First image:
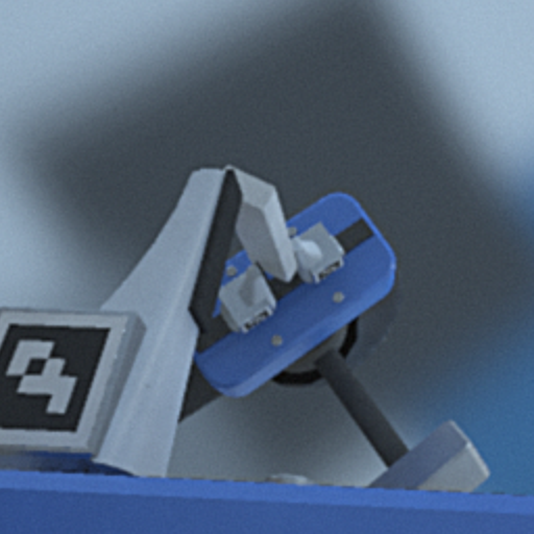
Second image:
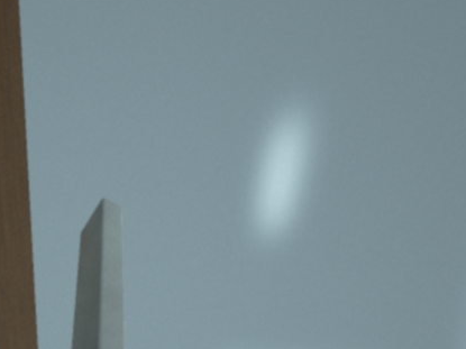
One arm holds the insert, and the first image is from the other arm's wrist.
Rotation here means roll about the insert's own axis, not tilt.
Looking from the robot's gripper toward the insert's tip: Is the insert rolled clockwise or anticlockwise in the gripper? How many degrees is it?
29° clockwise
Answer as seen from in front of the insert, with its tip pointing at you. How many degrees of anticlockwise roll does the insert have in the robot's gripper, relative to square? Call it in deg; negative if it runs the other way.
29
